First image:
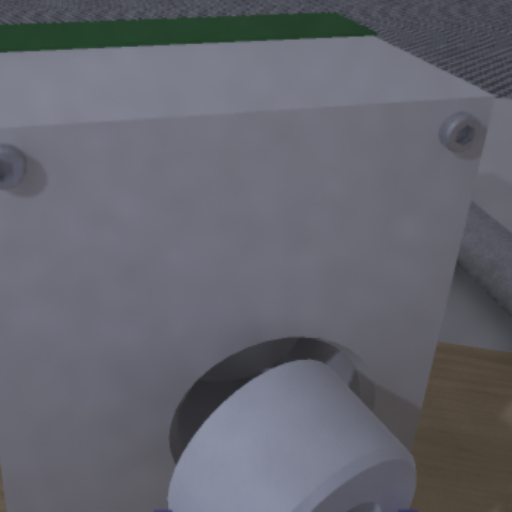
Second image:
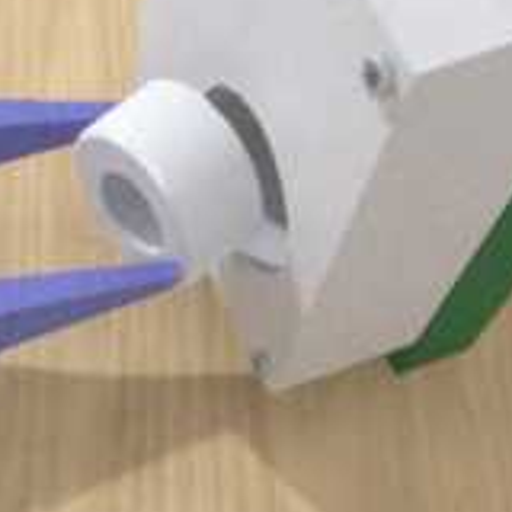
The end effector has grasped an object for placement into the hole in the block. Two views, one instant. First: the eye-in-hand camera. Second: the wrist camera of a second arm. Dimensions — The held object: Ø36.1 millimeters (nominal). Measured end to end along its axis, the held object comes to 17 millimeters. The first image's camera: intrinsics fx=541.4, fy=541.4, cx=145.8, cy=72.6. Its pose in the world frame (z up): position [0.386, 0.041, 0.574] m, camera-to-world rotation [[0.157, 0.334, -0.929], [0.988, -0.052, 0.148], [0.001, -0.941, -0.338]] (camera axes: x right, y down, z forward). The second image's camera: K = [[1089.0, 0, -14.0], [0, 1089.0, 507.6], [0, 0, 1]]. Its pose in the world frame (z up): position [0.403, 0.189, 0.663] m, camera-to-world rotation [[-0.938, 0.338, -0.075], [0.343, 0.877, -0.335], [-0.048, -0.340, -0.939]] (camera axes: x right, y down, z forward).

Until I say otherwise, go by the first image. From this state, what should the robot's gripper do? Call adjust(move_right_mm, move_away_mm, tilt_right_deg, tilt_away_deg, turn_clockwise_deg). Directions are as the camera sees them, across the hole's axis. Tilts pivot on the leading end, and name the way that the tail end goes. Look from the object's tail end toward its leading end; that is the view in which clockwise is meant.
adjust(4.2, 5.8, -16, -8, 0)
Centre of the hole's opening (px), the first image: [274, 421]
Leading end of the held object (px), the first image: [259, 446]
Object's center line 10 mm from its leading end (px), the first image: [299, 503]
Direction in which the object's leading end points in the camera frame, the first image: [-0.46, -0.33, 0.83]
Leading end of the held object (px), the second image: [198, 163]
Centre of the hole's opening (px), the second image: [239, 188]
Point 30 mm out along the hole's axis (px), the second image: [100, 236]
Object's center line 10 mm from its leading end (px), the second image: [159, 192]
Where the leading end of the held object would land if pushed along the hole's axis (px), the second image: [230, 152]
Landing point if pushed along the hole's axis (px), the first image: [246, 409]
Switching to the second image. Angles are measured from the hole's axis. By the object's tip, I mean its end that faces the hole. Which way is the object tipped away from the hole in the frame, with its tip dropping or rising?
rising
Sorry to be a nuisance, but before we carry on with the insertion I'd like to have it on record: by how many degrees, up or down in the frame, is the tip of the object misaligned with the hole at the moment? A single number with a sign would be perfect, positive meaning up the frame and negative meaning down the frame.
+16°
